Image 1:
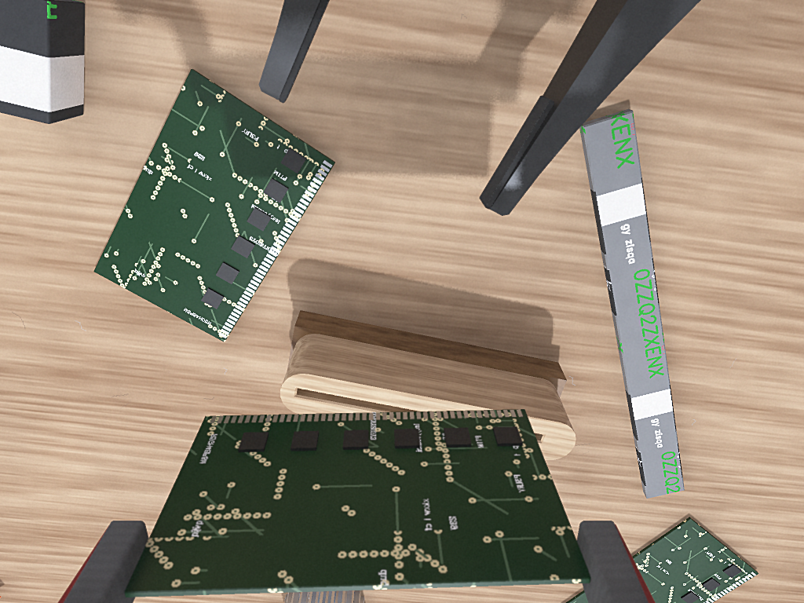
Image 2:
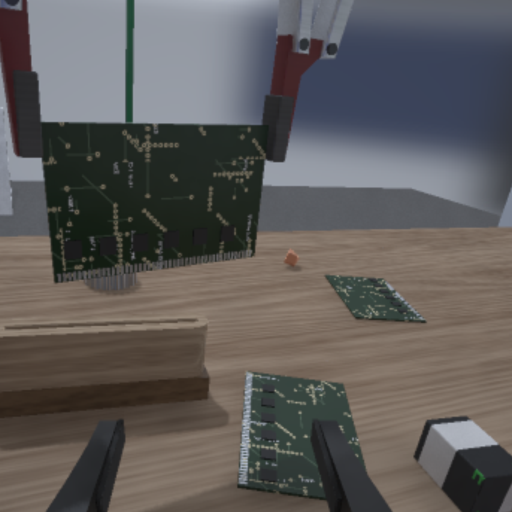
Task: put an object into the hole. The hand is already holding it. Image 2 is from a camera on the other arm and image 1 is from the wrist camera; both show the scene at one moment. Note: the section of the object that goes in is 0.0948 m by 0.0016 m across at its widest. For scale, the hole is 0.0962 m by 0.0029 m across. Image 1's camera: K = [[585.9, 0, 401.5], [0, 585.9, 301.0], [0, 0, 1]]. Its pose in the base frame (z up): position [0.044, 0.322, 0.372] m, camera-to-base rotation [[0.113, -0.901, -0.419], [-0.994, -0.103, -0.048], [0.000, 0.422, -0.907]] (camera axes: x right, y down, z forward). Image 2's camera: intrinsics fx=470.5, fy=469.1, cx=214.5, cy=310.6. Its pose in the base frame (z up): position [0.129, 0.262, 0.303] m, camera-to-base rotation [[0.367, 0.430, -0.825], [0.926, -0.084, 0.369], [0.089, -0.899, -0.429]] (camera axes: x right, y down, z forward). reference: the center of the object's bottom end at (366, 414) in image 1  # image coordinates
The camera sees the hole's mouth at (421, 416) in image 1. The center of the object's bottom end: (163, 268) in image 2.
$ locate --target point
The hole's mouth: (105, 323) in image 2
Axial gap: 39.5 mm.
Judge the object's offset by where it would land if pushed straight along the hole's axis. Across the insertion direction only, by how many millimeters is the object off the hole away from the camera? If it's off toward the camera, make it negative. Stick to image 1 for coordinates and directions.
-29.1 mm
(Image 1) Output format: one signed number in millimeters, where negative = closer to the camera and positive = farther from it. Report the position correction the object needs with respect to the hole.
29.1
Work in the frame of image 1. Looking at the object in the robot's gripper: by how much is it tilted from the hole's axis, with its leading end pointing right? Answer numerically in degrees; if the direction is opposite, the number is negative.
-2
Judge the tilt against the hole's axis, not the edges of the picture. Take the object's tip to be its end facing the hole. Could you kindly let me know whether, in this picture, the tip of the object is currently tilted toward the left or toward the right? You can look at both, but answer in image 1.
The tip is tilted toward the left.
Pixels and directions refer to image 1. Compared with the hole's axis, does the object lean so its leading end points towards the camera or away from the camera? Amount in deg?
away, 1 degree
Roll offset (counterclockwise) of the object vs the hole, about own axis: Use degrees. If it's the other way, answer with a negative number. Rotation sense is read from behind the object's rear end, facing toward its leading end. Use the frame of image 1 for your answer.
+13
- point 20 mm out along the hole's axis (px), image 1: (423, 450)
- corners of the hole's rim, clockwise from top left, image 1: (300, 389), (540, 435), (538, 441), (299, 396)
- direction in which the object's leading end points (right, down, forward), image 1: [-0.04, -0.41, 0.91]
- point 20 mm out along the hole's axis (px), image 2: (105, 288)
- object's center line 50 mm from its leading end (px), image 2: (165, 152)
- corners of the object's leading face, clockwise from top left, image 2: (60, 281), (248, 256), (250, 257), (61, 282)
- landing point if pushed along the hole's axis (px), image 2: (160, 344)
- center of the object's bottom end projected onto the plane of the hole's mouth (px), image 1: (372, 348)
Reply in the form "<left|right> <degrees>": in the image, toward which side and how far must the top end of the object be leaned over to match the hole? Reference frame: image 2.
right 2
